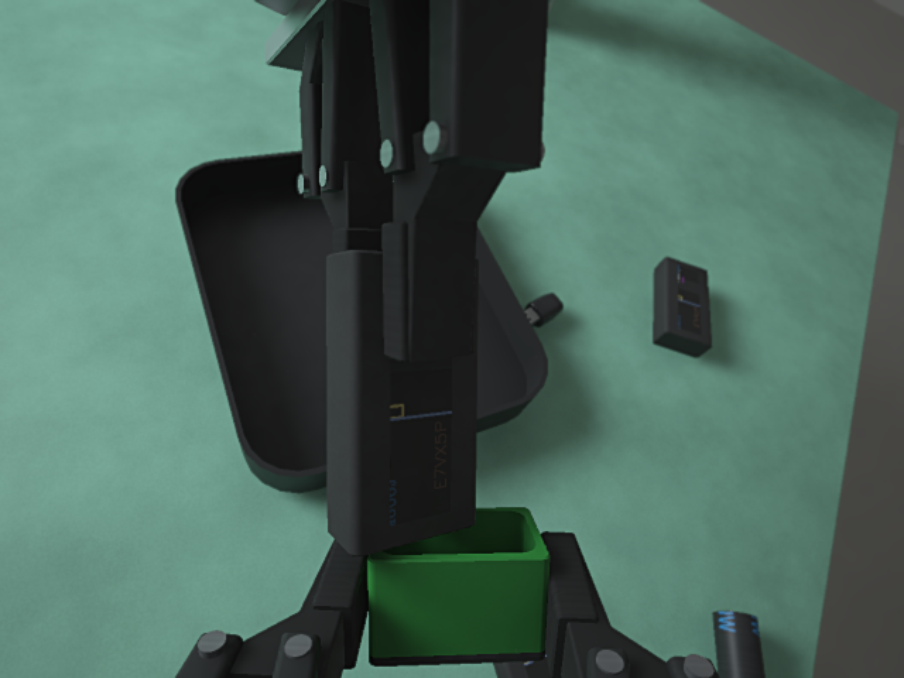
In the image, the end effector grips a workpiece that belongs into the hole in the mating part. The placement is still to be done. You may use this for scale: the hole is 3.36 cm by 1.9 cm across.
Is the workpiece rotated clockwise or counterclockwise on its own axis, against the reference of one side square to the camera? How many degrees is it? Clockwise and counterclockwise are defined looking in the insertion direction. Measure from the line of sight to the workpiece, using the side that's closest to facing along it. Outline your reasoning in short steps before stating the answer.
Across its tip, its midline runs from (340, 544) to (458, 514)
Square to the camera, that would run from (335, 530) to (469, 526)
So it's rolled about 28° counterclockwise
Answer: counterclockwise, 28 deg

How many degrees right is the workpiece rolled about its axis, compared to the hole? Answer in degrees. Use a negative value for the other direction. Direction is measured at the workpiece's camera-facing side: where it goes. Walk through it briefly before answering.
Across its tip, its midline runs from (340, 544) to (458, 514)
Matched to the hole, that would run from (335, 529) to (469, 527)
So it's rolled about 30° right
Answer: 30

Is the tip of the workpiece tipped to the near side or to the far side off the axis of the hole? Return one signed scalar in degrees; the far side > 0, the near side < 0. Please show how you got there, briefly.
Tip at (403, 528)
30 mm back along its center line: (403, 394)
If it were straight, that would be at (403, 396)
The difference has a component of 3.1 px to the far side
At about 1.2 px/mm, that's 3.1 / 1.2 = 2.6 mm
Its rear end leans asin(2.6 / 30) = 5° that way, so its tip points to the near side
Answer: -5

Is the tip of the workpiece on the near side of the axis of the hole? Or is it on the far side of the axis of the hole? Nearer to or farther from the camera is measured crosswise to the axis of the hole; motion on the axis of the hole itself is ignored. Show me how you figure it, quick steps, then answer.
Tip at (403, 528), hole at (456, 530)
Gap along the axis ≈ 1.3 mm
Pushed straight in, it lands at (403, 533)
Its miss has a component of 2.6 px to the near side
Scale that way ≈ 2.26 px/mm
Offset = 2.6 / 2.26 = 1.2 mm
Answer: near side
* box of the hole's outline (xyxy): [380, 510, 534, 555]
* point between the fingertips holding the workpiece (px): (399, 346)
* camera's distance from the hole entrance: 12.8 cm
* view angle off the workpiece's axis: 67 deg
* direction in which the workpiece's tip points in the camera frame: [-0.01, 1.00, 0.06]
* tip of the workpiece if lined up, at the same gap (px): (456, 525)
